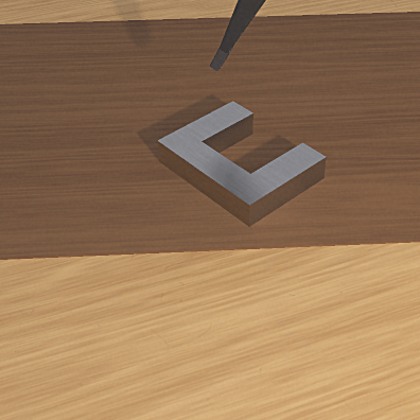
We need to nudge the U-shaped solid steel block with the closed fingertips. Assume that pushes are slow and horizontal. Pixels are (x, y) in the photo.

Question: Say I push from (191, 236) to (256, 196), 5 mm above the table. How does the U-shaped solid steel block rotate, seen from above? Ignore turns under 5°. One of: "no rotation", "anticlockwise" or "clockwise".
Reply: anticlockwise
